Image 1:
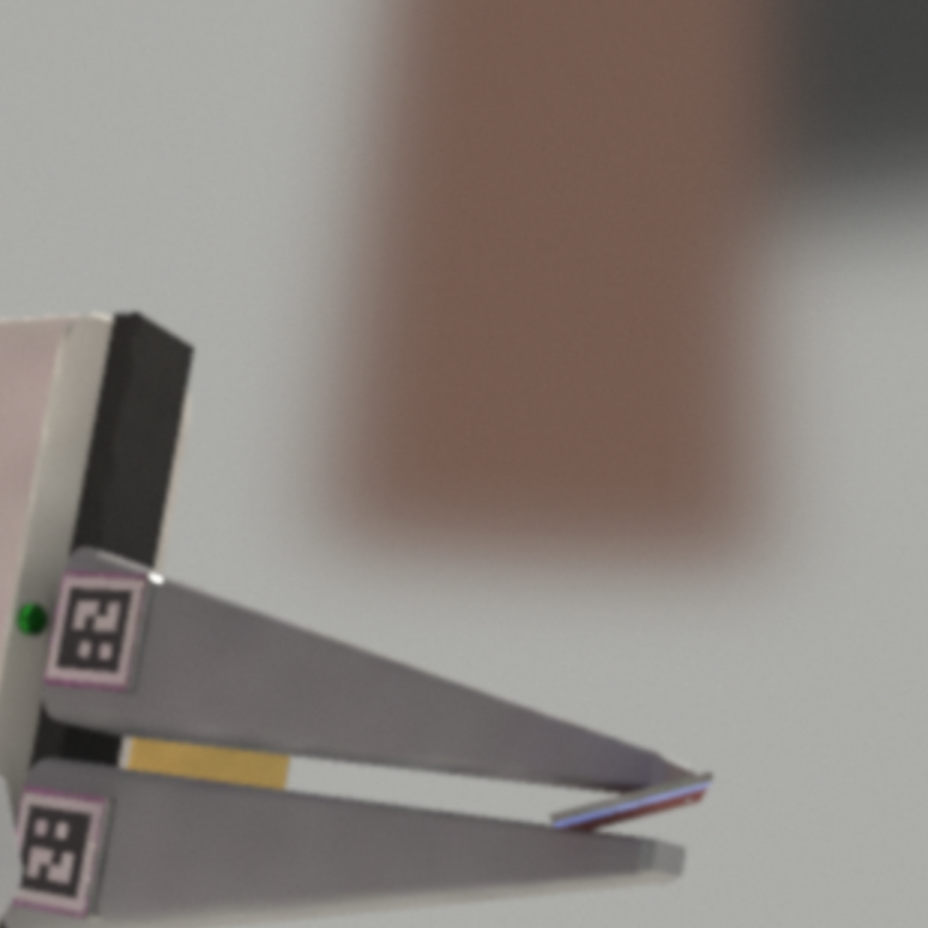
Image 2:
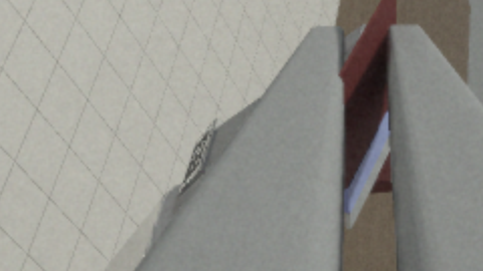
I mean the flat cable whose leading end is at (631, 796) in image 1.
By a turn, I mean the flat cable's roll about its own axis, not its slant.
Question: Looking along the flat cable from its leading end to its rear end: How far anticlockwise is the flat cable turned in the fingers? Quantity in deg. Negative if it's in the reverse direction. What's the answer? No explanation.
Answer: 23

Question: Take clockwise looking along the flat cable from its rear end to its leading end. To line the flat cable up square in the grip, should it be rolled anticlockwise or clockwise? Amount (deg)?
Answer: Anticlockwise, 23°

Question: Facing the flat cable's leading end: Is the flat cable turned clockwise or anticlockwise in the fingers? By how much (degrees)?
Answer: Anticlockwise, 23°

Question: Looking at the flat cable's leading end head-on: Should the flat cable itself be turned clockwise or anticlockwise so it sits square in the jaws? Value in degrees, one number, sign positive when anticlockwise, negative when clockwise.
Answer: -23
